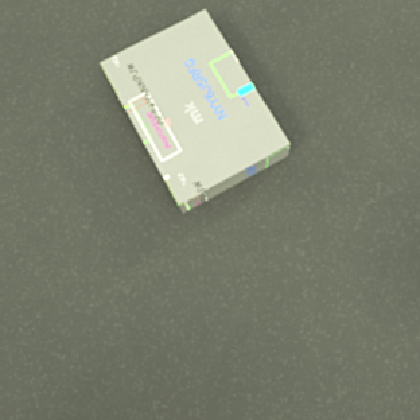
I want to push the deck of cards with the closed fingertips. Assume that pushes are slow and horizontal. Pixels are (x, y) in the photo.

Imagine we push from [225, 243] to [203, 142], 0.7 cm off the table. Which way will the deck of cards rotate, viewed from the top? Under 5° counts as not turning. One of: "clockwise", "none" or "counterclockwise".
none
